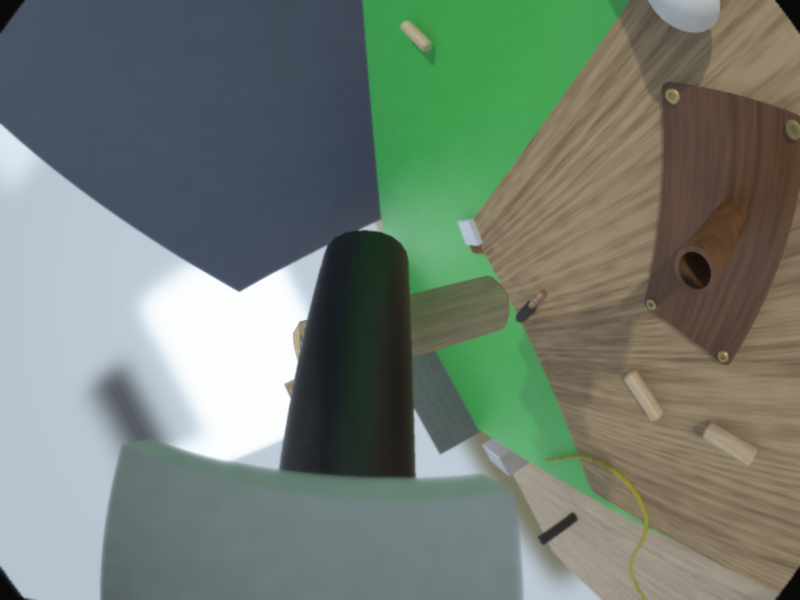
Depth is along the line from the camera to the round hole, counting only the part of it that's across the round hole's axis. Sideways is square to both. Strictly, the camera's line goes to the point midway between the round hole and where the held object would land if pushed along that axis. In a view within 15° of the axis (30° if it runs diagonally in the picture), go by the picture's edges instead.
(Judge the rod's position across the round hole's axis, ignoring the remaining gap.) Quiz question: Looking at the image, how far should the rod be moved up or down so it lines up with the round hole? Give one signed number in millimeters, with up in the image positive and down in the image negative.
-22.4 mm
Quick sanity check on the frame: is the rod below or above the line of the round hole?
Above
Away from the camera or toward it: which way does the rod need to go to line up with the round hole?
toward
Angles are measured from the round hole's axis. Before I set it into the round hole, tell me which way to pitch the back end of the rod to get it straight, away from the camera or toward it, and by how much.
Away from the camera by 10°
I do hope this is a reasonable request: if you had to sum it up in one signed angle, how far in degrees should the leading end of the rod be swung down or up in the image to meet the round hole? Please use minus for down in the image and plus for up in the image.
+10°
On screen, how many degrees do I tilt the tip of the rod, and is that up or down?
10°, up
